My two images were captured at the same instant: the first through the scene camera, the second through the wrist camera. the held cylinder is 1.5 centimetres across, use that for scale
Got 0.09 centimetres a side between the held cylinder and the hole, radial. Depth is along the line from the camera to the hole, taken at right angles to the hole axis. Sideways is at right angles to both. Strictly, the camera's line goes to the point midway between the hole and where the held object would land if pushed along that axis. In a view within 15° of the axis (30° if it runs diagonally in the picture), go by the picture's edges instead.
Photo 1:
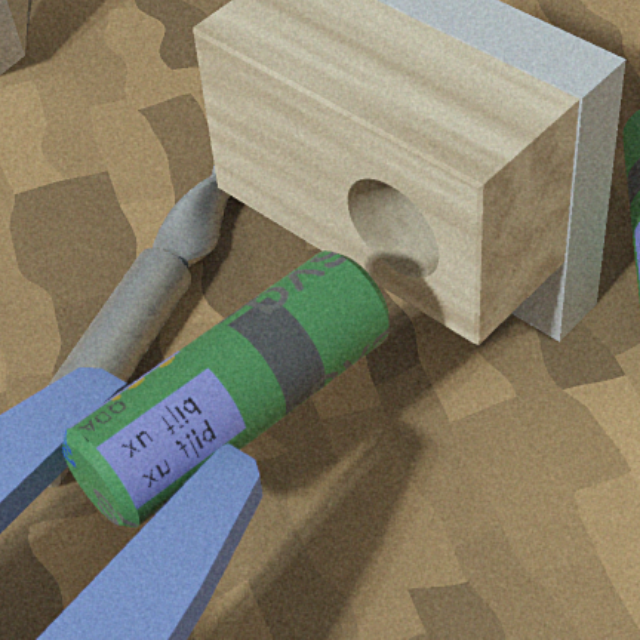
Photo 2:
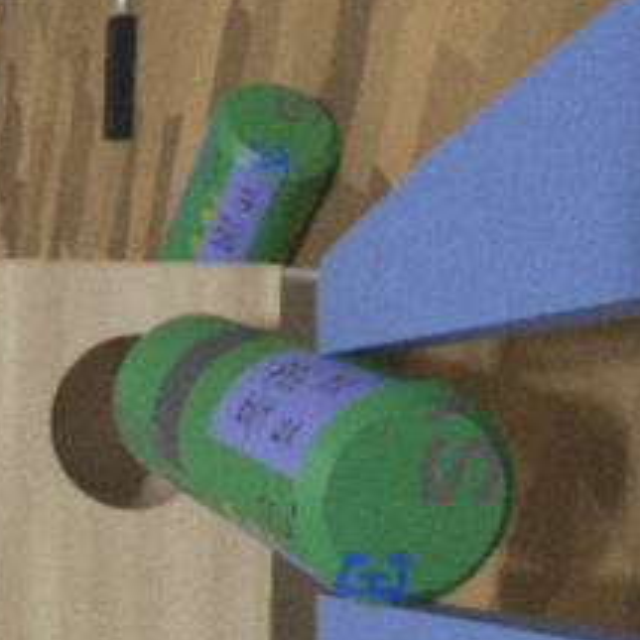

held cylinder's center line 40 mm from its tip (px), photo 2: (381, 485)
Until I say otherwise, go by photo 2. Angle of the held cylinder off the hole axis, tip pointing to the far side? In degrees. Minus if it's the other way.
-1
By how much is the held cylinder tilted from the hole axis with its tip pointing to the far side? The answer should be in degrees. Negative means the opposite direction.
-1
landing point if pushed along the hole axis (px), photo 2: (154, 391)
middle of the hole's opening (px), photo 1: (392, 228)
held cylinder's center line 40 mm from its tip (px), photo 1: (124, 461)
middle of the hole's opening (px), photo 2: (136, 422)
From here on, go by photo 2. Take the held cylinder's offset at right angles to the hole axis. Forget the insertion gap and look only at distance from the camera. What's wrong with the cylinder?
Too far from the camera.
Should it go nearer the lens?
Yes
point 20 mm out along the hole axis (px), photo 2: (204, 436)
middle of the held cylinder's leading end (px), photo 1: (358, 292)
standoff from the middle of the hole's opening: 1.09 cm
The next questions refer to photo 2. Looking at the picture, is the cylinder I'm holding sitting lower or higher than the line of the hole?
higher
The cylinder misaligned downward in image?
No
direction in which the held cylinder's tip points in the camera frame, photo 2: [-0.15, -0.19, 0.97]
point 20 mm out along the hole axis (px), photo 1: (296, 312)
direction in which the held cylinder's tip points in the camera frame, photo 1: [0.73, -0.53, 0.43]
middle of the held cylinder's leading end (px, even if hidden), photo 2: (191, 396)
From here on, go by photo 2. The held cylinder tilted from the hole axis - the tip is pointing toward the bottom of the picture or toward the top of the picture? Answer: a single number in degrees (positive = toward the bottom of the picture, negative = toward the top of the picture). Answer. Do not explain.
-6
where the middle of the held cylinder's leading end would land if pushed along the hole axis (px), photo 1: (409, 247)
